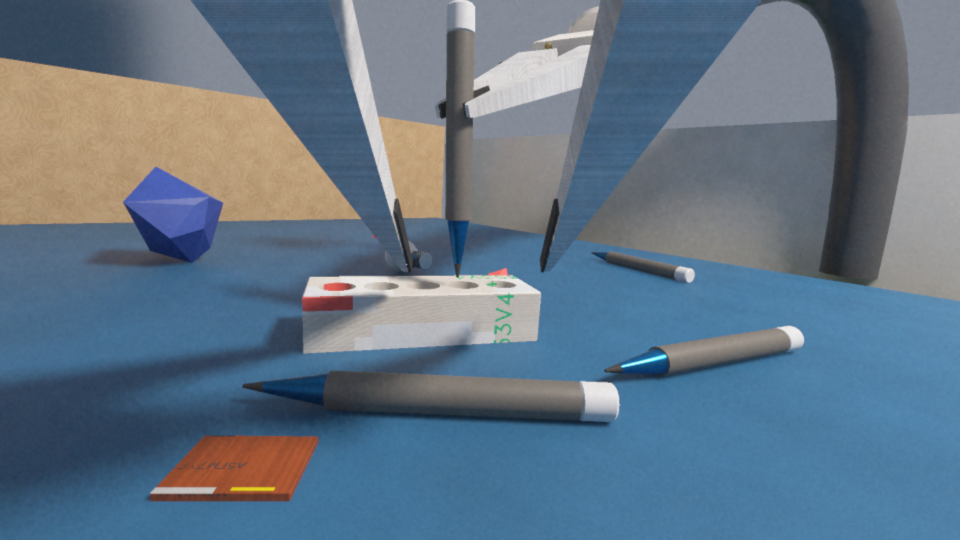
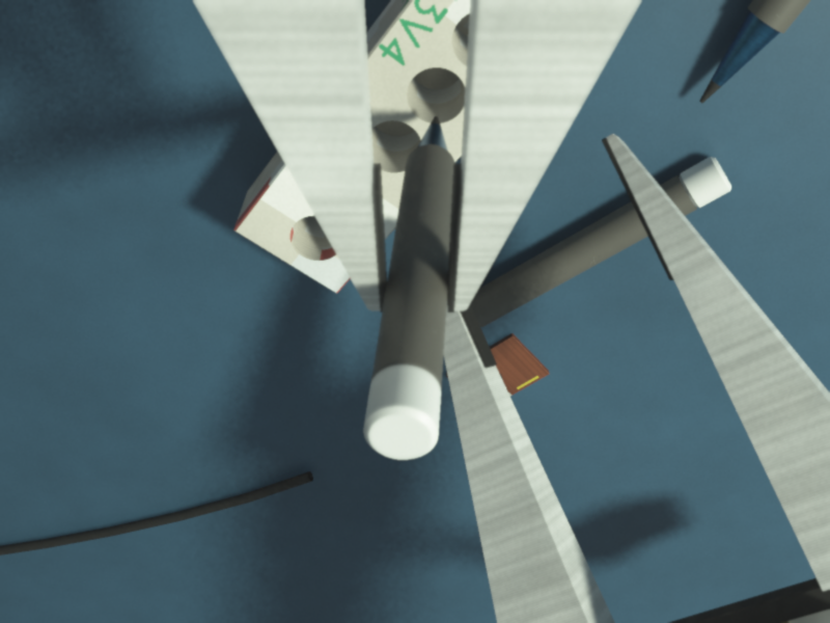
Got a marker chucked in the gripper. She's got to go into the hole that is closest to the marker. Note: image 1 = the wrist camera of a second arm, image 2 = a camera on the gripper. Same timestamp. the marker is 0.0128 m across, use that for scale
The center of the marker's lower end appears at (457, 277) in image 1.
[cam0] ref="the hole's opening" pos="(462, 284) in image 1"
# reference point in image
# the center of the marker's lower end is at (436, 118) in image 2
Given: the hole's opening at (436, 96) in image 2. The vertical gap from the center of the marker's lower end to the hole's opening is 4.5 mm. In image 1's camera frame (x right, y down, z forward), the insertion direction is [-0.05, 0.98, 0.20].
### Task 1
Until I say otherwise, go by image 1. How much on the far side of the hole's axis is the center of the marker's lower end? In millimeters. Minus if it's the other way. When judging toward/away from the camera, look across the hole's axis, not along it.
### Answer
-3.7

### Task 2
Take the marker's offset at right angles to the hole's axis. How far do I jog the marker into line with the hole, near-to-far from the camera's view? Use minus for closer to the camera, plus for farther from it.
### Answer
+3.7 mm

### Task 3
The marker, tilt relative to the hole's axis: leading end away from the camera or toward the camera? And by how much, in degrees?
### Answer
Toward, 1°

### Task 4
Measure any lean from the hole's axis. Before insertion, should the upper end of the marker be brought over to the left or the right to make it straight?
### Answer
right

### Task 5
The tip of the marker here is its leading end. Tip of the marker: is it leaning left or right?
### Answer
Right.

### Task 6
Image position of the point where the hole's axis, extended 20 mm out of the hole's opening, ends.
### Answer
(464, 246)

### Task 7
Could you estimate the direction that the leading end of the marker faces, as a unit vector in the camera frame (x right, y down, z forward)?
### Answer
[-0.02, 0.98, 0.18]

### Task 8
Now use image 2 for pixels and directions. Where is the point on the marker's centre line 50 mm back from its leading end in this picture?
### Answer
(425, 209)

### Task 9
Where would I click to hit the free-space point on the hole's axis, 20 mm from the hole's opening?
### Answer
(435, 127)

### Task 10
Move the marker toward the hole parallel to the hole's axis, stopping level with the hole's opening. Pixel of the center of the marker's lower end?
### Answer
(436, 111)

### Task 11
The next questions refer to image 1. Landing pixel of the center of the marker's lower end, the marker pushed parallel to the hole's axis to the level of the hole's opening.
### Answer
(457, 286)

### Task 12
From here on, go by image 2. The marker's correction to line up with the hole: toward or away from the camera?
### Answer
Toward

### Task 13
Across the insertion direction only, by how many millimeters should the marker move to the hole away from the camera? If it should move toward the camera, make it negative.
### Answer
-4.6 mm

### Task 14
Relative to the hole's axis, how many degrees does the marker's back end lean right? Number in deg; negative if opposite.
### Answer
-2

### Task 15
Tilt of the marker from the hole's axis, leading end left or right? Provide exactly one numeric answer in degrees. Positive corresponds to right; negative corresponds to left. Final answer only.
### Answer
2
